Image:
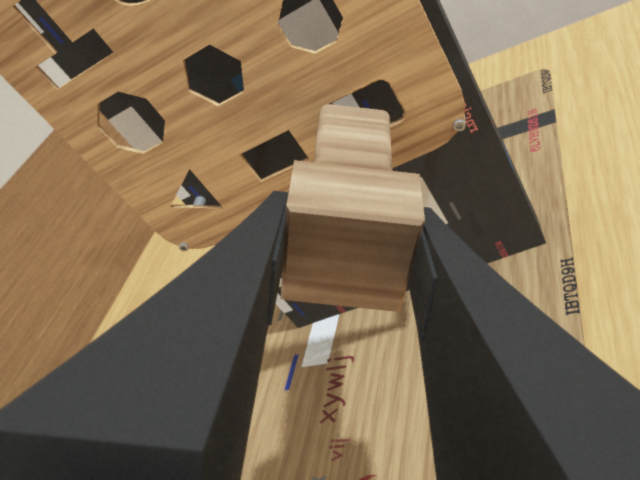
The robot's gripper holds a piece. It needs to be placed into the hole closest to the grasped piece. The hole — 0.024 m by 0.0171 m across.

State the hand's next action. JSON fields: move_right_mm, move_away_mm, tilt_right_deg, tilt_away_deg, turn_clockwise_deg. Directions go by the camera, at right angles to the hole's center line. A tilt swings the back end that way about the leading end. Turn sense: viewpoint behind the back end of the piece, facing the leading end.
{"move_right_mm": 4.1, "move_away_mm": -4.1, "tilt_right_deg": 0, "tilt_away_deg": 0, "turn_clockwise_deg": -36}

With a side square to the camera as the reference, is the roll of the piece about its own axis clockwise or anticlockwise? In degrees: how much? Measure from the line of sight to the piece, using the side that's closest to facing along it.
Clockwise, 5°

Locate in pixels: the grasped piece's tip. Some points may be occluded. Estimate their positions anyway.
(352,127)

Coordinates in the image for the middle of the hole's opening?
(365,113)

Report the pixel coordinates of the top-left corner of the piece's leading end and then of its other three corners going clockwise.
(322,104), (388,111), (380,149), (319,143)

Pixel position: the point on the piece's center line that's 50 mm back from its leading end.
(349,220)

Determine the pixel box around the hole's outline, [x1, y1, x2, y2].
[322, 77, 407, 146]

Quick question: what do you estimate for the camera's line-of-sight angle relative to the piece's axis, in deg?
31°

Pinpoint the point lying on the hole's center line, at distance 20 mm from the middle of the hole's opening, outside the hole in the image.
(364,144)

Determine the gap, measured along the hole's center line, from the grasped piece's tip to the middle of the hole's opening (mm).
2.9 mm

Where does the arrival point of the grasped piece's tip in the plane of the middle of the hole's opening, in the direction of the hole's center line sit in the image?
(352,123)

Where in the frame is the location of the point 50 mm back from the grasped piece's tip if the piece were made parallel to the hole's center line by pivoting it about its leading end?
(349,220)
